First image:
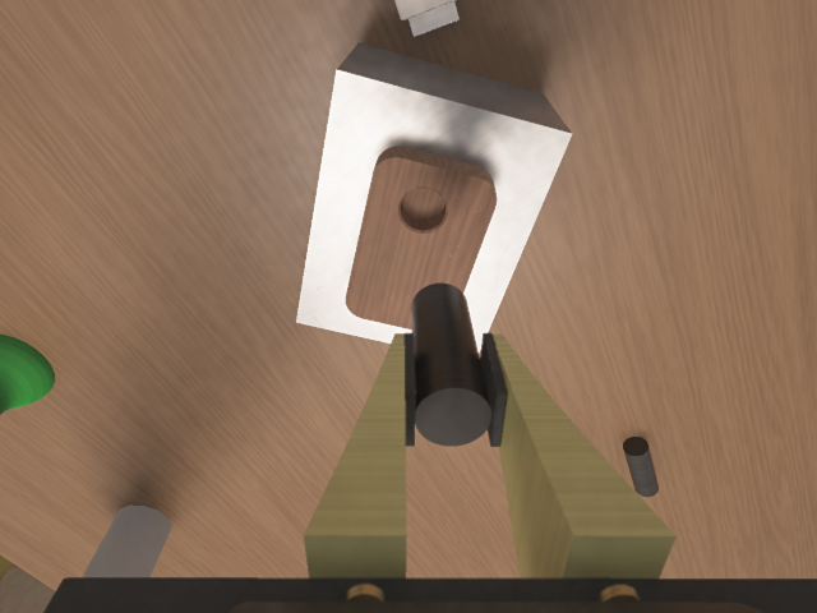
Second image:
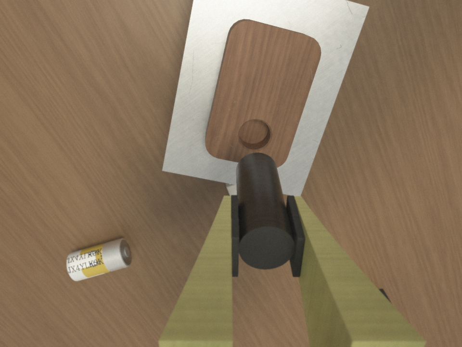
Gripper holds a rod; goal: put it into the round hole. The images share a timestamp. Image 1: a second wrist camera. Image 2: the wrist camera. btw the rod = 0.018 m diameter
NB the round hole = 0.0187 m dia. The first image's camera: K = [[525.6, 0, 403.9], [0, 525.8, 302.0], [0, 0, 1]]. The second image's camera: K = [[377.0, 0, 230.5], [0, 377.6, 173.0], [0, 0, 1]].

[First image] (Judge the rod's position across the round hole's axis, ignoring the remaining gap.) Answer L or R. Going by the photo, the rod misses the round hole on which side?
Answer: R

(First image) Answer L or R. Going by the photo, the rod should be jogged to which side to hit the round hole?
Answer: L

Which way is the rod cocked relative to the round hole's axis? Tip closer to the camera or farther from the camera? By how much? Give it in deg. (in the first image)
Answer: farther, 4°

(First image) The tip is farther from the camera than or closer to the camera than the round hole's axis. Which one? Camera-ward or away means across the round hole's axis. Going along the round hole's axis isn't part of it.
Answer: farther

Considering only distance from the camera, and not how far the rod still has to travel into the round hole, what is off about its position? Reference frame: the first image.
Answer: It is too far from the camera
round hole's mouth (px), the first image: (423, 210)
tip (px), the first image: (439, 307)
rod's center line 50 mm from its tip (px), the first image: (452, 415)
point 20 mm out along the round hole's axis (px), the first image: (421, 232)
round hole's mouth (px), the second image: (255, 135)
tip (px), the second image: (256, 170)
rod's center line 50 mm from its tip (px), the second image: (266, 246)
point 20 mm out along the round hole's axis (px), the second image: (259, 148)
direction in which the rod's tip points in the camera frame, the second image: [0.00, -0.50, 0.87]
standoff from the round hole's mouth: 61.0 mm
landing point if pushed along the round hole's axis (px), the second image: (244, 126)
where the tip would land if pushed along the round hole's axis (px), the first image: (438, 224)

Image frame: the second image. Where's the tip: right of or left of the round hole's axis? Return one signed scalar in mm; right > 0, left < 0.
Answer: -4.6

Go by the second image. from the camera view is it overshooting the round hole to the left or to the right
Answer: to the left

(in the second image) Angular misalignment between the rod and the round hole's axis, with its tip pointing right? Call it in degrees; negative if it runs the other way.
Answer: +4

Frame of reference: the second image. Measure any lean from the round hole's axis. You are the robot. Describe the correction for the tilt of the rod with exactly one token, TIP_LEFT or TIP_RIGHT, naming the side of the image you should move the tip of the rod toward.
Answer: TIP_LEFT
